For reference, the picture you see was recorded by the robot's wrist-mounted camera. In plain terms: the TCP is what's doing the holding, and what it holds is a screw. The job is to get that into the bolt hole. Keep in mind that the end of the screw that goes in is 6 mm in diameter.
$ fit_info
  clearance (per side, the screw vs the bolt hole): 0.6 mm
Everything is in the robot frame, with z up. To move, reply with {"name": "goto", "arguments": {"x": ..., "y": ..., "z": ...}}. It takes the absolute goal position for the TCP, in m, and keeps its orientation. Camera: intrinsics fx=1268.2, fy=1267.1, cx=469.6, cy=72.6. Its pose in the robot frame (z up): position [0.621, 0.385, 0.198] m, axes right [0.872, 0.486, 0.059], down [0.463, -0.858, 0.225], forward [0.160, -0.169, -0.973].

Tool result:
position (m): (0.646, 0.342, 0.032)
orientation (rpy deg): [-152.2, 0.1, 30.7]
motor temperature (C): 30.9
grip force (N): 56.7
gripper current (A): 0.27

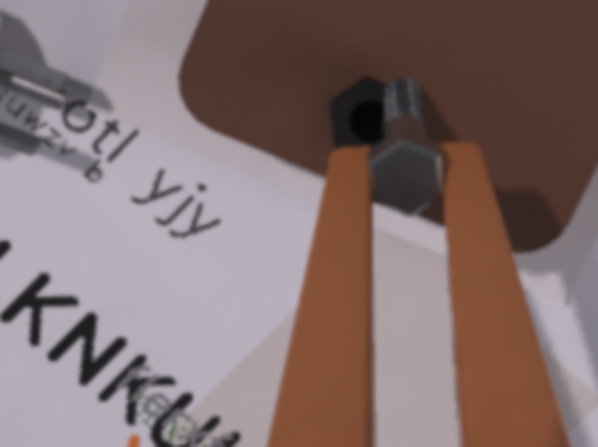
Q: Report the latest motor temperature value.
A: 30.9 C
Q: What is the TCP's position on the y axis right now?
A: 0.342
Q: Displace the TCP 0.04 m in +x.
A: {"name": "goto", "arguments": {"x": 0.686, "y": 0.342, "z": 0.032}}
